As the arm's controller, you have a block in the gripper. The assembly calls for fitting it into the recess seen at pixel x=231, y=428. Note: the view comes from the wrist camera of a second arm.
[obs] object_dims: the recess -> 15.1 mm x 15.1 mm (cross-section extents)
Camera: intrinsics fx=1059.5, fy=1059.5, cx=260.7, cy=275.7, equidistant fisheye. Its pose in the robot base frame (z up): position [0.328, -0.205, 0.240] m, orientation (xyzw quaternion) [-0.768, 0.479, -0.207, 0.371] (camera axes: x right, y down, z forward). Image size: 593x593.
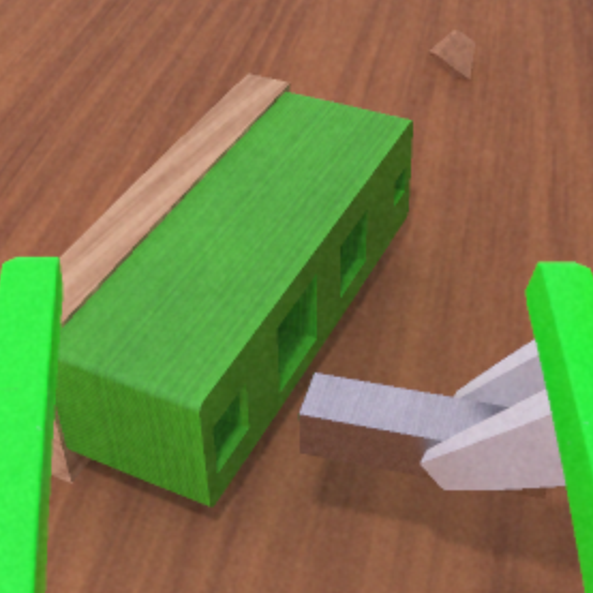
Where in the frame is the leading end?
(307, 413)
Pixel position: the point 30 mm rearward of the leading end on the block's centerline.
(427, 435)
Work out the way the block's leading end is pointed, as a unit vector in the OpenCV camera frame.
[-0.95, -0.16, 0.25]
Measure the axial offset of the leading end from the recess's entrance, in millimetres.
23 mm
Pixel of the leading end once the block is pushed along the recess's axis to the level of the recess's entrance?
(225, 385)
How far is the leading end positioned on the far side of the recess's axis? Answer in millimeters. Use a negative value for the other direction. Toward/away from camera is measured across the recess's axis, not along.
-14
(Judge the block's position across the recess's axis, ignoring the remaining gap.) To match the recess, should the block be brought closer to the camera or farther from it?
Farther
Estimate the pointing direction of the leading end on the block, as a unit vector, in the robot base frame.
[-0.17, 0.98, -0.01]
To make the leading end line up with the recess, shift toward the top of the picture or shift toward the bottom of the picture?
down
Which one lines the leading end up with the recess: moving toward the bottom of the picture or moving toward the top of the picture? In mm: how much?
down, 10 mm
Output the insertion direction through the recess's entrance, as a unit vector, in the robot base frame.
[0.00, 1.00, 0.00]
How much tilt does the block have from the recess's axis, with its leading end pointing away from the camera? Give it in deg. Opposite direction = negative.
-6
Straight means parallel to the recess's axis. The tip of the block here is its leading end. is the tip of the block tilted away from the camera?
no
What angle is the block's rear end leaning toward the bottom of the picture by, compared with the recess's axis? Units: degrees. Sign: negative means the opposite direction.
-8
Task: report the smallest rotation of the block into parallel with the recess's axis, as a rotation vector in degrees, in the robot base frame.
[0, 0, -10]
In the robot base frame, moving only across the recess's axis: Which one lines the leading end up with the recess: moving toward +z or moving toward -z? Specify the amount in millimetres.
-z, 17 mm
